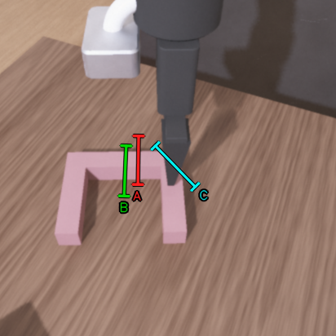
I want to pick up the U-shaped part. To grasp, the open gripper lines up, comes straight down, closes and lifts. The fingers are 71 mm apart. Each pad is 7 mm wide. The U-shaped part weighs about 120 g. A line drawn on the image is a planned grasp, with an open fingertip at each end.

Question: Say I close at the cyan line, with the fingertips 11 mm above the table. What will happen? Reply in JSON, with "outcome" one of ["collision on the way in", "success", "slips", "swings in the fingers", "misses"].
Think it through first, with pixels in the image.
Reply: Open fingertips: [155, 145] and [195, 186]
Way in: clear.
The fingers overlap it by 10 mm from their tips.
They meet a corner or a slope.
That's too steep for friction to hold.
Answer: {"outcome": "slips"}
